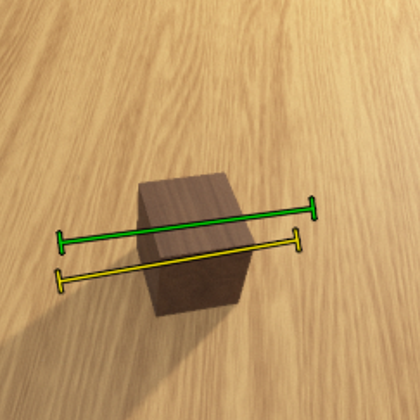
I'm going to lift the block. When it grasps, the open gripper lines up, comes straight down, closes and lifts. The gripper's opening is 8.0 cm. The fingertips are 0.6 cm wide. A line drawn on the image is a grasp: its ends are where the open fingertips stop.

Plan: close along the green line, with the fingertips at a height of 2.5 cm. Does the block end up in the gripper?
Yes
